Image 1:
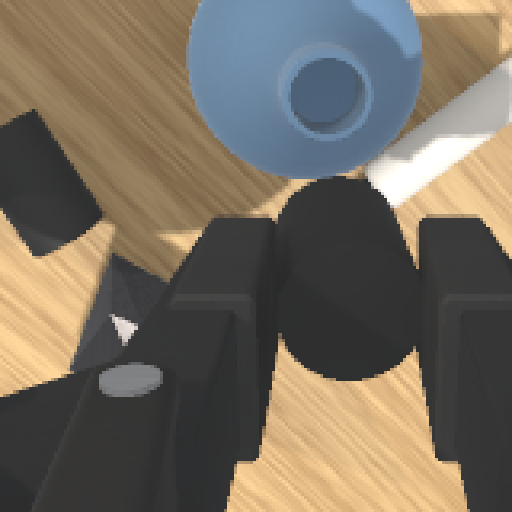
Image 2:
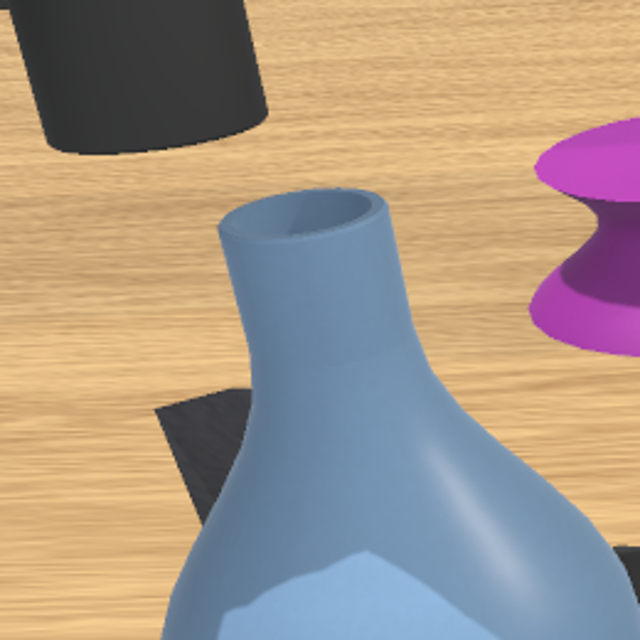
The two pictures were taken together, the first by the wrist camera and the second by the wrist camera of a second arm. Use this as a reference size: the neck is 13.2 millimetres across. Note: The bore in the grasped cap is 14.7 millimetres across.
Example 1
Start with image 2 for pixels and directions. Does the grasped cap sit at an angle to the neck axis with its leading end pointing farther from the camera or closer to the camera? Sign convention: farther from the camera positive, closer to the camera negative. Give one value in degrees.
-3
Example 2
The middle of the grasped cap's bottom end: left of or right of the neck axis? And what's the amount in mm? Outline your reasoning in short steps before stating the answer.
Leading end at (159, 130), neck at (302, 212)
Gap along the axis ≈ 3.6 mm
Pushed straight on, it lands at (171, 174)
Its miss has a component of 117.5 px left
Scale that way ≈ 12.74 px/mm
Offset = 117.5 / 12.74 = 9.2 mm
So: left, 9.2 mm
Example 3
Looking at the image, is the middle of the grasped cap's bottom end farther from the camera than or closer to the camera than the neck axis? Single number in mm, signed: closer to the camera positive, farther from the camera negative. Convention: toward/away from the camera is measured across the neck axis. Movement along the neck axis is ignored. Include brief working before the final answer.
Leading end at (159, 130), neck at (302, 212)
Gap along the axis ≈ 3.6 mm
Pushed straight on, it lands at (171, 174)
Its miss has a component of 58.3 px farther from the camera
Scale that way ≈ 3.42 px/mm
Offset = 58.3 / 3.42 = 17.0 mm
So: -17.0
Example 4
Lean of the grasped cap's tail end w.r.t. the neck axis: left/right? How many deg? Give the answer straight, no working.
right, 1°
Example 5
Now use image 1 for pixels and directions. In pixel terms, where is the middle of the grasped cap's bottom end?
(336, 235)
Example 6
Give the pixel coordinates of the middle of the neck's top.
(328, 96)
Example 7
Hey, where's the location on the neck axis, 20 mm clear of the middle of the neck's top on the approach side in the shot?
(344, 122)
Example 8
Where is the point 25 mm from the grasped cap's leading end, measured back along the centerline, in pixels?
(351, 306)
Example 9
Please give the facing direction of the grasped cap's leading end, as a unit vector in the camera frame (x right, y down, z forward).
[-0.08, -0.35, 0.93]
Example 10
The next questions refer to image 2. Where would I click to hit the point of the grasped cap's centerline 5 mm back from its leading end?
(143, 65)
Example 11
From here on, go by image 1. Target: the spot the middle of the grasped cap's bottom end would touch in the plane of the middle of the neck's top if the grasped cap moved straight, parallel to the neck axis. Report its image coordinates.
(334, 228)
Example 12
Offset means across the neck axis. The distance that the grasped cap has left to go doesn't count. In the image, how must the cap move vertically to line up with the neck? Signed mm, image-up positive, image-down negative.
+19.4 mm
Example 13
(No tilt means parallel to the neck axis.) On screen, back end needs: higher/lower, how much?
Higher, 2°
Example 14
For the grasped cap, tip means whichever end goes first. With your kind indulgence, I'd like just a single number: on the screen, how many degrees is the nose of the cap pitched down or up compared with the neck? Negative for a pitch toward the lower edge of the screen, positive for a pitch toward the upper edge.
+2°
